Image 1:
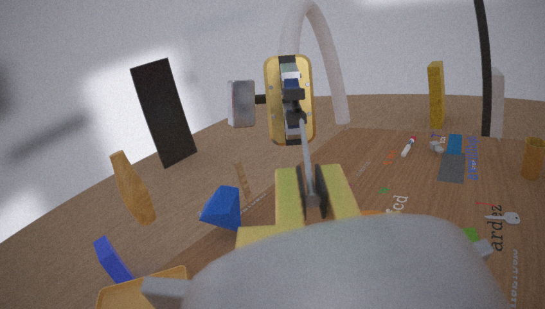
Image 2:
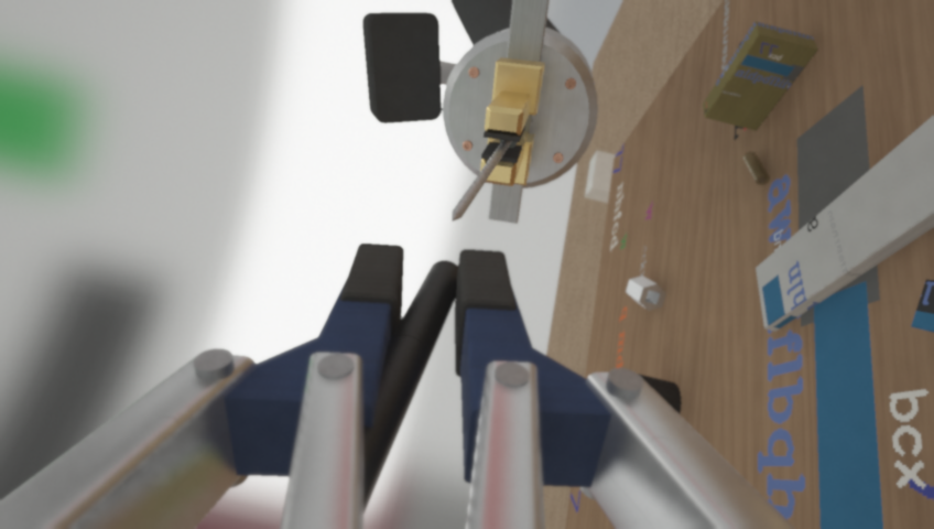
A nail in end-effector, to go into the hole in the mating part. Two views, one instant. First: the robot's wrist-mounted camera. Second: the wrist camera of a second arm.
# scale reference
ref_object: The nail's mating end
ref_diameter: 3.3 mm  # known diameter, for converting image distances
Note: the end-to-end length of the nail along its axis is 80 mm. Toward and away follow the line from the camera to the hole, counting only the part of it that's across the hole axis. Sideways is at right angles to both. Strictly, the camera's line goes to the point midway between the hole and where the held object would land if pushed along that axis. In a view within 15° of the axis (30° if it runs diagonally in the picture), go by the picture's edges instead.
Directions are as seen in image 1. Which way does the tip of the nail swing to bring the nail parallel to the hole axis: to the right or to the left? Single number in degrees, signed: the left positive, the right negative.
+3
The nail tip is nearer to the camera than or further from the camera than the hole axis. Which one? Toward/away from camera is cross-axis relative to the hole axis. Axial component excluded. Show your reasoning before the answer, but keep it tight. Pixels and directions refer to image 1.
Image 1: tip at (301, 118), hole at (297, 111)
Image 2: tip at (452, 220), hole at (446, 275)
Let g be the gap along the axis, d the offset away from image 1's camera, and s the offset to the right in image 1
s ≈ 1.1 mm
In image 1 it looks 5.1 mm out along the axis: 0.34 g + 0.94 d - 0.01 s = 5.1
In image 2 it looks 13.5 mm out along the axis: 0.51 g + 0.1 d - 0.86 s = 13.5
Solving: g = 29.3 mm, d = -5.2 mm
Answer: nearer
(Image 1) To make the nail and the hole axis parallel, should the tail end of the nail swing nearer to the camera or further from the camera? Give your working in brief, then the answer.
If it were straight, the nail would be seen about 21° from end-on
It's seen about 24° from end-on
Its tail end leans 24 - 21 = 3° further from the camera, so its tip points nearer to the camera
Answer: nearer
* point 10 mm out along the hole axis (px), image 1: (298, 115)
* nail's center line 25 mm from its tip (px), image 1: (303, 135)
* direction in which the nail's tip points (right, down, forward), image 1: [0.04, -0.53, 0.84]
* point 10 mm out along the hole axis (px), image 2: (456, 255)
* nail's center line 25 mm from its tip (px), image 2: (475, 187)
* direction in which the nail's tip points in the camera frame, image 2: [-0.25, 0.47, -0.85]
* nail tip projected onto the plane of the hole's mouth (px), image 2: (422, 270)
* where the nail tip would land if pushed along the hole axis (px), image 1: (297, 105)
